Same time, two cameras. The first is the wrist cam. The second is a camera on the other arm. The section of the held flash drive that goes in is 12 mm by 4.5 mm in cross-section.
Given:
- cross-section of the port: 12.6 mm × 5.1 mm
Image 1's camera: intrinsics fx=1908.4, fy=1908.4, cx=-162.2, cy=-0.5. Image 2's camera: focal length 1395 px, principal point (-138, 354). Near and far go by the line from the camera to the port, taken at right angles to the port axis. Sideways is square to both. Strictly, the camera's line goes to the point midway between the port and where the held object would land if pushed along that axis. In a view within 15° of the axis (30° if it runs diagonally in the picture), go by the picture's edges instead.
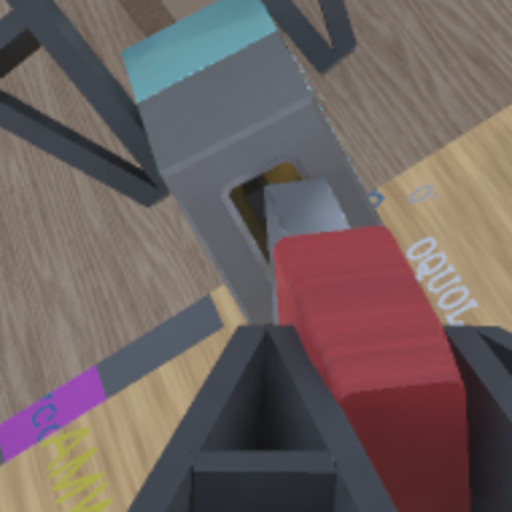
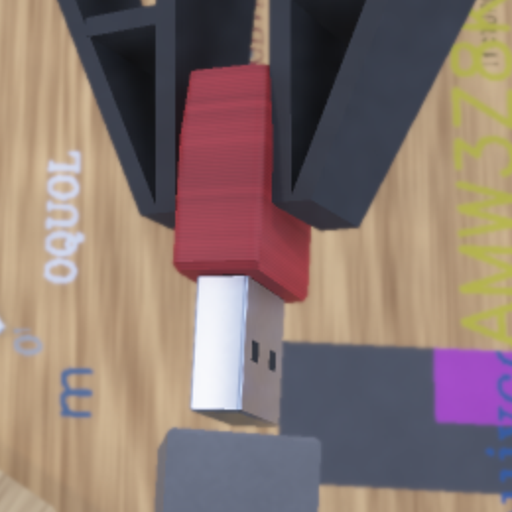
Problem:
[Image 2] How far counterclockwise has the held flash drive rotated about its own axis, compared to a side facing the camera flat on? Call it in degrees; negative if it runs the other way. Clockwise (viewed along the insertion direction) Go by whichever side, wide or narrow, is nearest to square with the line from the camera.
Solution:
-17.3
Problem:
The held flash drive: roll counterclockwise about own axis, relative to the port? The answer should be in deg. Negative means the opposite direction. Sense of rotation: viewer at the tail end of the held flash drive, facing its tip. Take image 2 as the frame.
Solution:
-22.3
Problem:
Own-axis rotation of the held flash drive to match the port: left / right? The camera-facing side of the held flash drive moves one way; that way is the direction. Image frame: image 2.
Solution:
Right
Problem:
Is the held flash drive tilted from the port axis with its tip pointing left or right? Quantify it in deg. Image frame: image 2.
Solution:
0.0 degrees
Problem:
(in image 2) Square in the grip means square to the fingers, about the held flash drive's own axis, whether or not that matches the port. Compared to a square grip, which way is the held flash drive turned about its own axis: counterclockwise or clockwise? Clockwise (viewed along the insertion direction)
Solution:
Counterclockwise
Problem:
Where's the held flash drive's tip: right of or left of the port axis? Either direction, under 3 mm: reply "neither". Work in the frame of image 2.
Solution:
neither
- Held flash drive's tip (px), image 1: (300, 254)
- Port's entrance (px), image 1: (296, 242)
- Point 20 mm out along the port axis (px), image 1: (361, 390)
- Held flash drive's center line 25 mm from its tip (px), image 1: (386, 452)
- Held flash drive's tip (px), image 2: (235, 419)
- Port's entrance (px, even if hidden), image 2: (232, 441)
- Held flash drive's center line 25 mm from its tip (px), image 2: (249, 146)
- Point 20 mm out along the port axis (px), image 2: (244, 221)
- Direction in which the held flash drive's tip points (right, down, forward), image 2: [-0.09, 0.99, -0.13]
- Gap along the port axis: 1.9 mm
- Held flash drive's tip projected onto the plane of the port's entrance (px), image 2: (234, 441)
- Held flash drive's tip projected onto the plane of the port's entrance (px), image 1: (294, 242)
